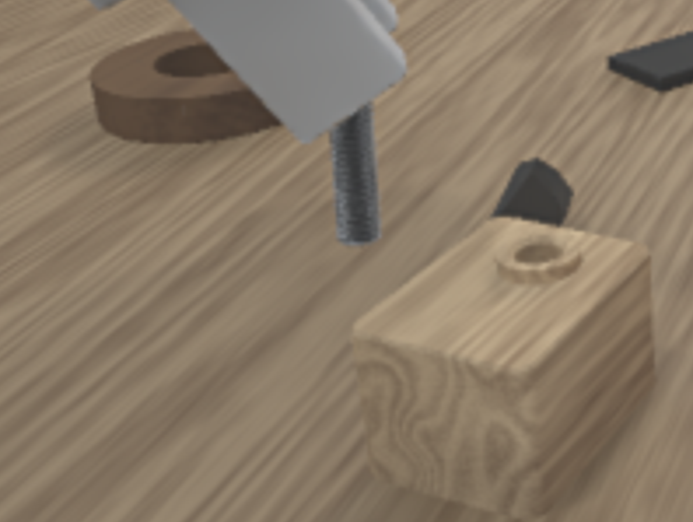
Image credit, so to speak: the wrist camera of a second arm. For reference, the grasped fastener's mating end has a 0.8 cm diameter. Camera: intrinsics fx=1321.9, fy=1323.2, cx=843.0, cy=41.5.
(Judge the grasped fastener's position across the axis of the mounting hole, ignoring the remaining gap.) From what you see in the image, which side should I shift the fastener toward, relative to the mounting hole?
The right
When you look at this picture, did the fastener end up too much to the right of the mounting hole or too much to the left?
left
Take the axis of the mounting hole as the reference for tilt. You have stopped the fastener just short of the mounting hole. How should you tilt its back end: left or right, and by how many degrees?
Left, 3°
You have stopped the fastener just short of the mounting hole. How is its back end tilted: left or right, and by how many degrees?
Right, 3°
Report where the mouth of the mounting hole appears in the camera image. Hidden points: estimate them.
[538, 249]
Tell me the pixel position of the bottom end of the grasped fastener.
[359, 237]
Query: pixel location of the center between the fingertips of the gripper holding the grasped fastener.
[353, 73]
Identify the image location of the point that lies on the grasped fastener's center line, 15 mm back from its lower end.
[354, 164]
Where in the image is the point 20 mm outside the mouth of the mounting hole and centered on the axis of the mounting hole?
[531, 153]
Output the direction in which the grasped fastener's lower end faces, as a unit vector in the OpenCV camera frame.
[-0.06, 0.94, 0.32]
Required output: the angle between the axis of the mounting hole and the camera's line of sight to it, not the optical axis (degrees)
62 degrees
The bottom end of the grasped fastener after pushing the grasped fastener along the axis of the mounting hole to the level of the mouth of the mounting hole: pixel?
[361, 250]
